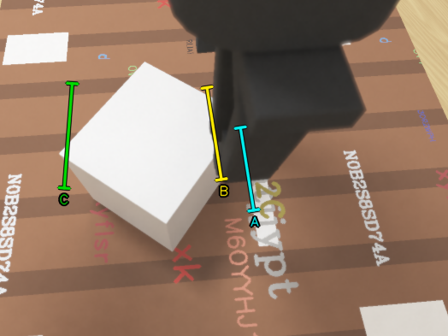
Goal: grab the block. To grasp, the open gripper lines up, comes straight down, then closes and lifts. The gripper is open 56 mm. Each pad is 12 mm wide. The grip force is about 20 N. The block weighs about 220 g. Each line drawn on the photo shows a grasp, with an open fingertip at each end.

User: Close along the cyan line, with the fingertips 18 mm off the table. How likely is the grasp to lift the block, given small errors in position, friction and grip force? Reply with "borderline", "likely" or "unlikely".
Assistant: unlikely
